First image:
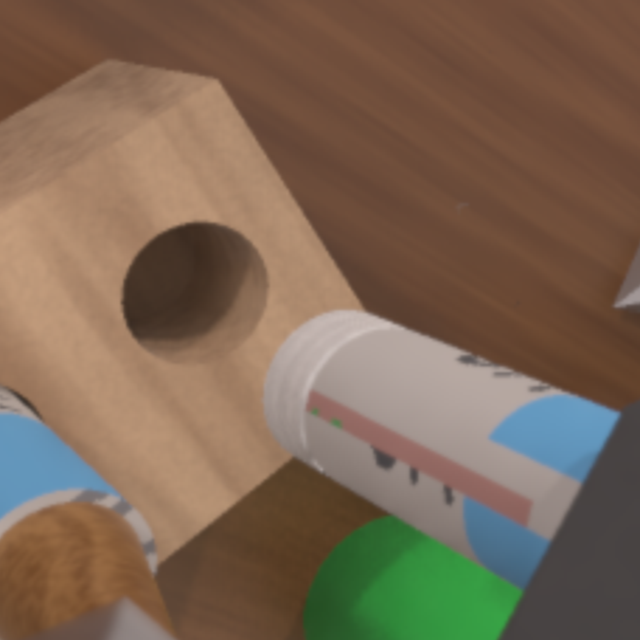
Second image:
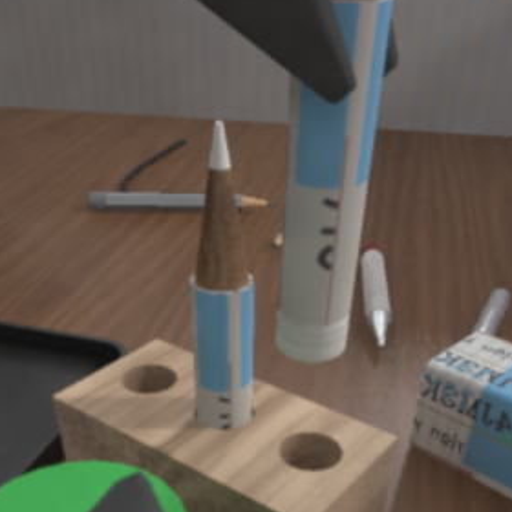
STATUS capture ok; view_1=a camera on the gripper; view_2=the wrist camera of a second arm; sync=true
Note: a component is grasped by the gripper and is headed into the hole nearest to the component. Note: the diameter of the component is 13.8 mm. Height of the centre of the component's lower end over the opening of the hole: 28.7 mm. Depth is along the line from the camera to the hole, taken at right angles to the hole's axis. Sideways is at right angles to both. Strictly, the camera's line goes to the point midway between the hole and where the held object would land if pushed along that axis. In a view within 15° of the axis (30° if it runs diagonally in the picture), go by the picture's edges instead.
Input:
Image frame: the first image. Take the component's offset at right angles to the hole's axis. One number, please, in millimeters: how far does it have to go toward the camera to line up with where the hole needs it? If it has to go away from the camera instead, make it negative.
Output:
+4 mm

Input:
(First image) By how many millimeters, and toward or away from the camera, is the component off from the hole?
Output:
4 mm away from the camera.

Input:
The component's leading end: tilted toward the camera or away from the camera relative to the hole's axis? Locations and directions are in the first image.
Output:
toward

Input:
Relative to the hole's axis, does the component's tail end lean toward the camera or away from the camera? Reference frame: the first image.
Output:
away
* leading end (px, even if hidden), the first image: [332, 384]
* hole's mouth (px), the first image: [197, 293]
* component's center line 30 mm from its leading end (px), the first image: [523, 477]
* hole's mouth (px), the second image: [310, 450]
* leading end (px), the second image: [310, 346]
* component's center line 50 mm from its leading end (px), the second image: [338, 52]
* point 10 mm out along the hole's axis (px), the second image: [313, 415]
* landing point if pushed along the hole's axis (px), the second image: [301, 459]
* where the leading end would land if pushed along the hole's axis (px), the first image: [218, 322]
